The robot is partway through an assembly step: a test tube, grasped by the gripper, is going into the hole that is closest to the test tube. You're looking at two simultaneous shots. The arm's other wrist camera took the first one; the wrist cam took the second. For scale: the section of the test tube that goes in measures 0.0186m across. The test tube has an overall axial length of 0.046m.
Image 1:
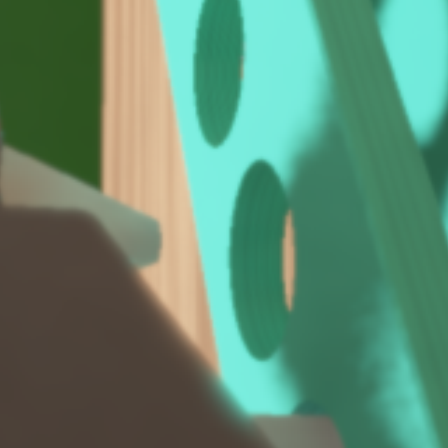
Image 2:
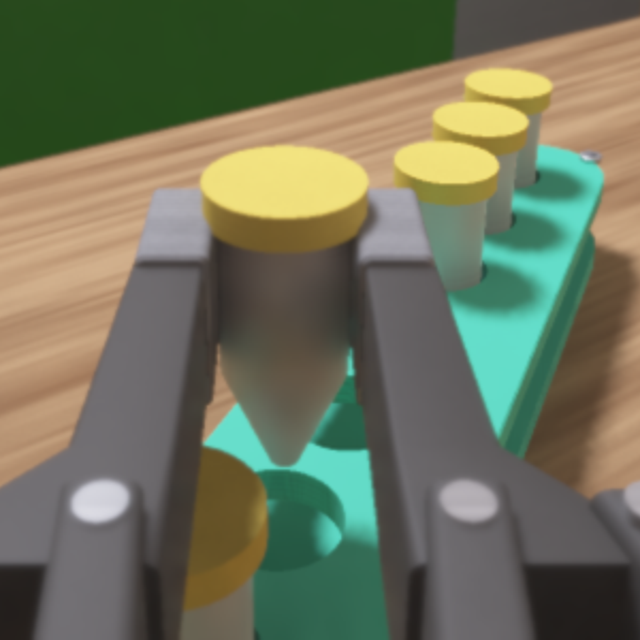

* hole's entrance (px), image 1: (258, 258)
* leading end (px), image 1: (156, 241)
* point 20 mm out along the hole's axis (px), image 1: (72, 249)
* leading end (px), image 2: (284, 456)
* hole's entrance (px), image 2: (276, 516)
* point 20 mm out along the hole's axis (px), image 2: (276, 409)
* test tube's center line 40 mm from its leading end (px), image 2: (284, 219)
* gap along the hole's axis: 11.1 mm
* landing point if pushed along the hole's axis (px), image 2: (284, 514)
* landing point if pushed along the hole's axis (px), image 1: (259, 246)
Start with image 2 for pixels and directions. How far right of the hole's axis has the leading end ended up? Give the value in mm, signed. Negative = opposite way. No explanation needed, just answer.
+1.2
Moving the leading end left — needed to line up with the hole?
yes
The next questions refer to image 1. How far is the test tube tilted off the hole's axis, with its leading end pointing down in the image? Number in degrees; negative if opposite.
0
